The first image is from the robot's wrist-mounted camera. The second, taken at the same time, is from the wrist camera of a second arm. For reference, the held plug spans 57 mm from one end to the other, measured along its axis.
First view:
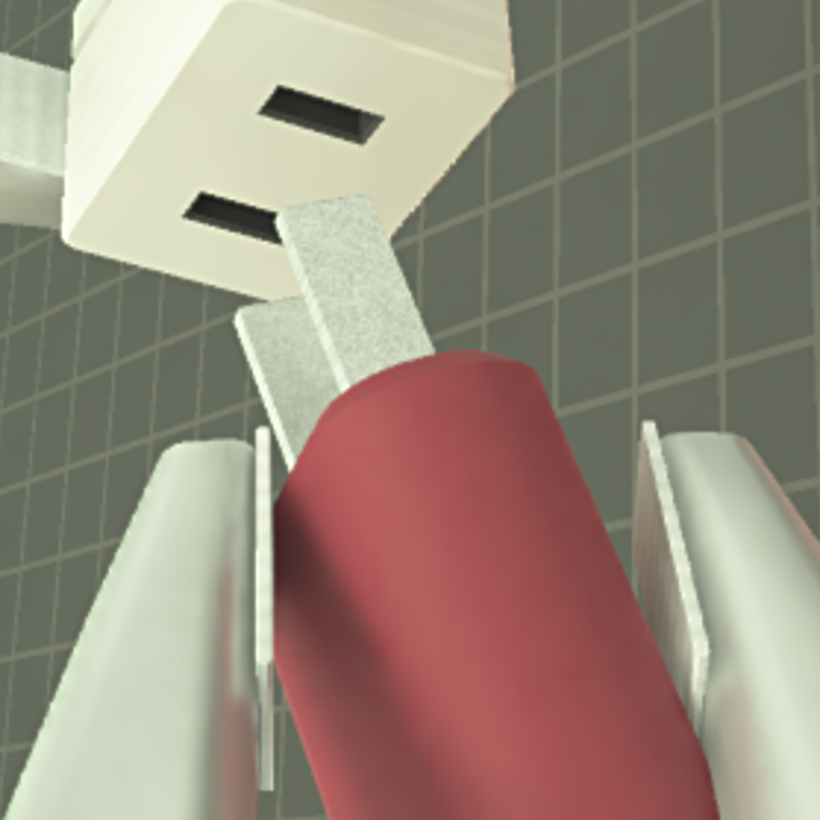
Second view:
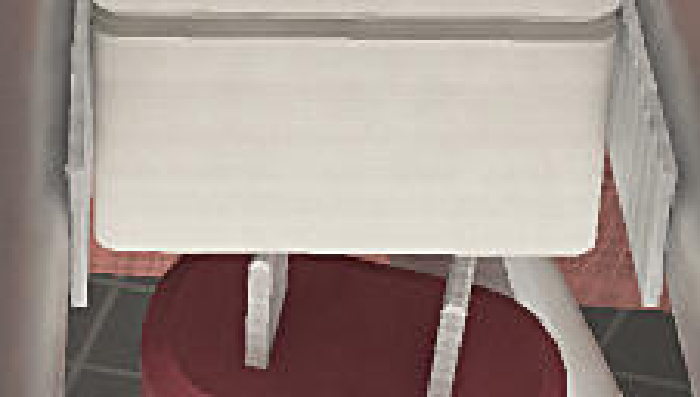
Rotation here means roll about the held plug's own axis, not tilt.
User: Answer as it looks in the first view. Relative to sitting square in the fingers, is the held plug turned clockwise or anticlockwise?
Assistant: clockwise
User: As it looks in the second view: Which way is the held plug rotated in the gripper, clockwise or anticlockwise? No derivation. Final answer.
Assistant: anticlockwise
